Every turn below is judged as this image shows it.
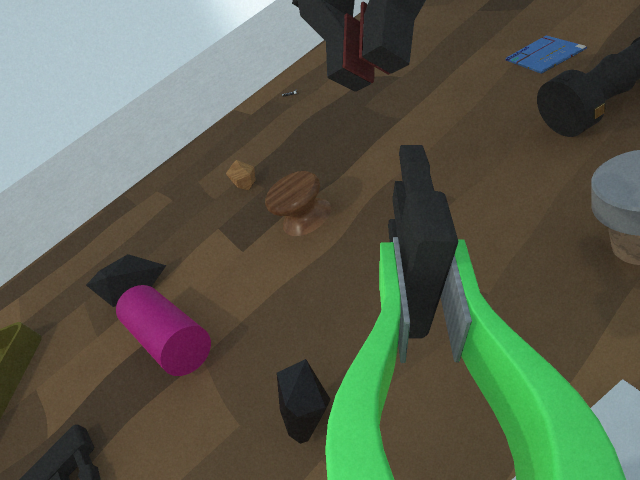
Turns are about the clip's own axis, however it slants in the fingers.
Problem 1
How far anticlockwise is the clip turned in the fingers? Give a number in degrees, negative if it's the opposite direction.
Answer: -4.9
